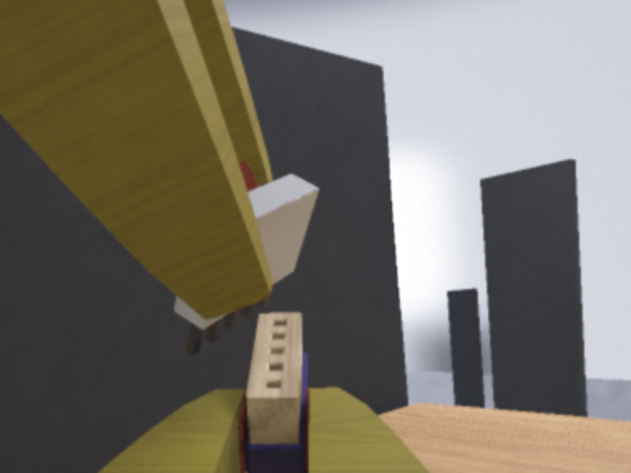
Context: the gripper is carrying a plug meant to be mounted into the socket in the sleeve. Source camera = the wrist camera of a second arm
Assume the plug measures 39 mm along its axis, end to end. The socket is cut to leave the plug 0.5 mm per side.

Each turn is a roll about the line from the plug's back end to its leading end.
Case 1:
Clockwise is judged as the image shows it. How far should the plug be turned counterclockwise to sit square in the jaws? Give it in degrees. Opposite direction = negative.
28.8
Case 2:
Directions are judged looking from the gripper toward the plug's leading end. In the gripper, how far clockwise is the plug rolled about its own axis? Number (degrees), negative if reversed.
28.8
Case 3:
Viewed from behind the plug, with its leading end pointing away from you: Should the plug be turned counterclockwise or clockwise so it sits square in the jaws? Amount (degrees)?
28.8 deg counterclockwise
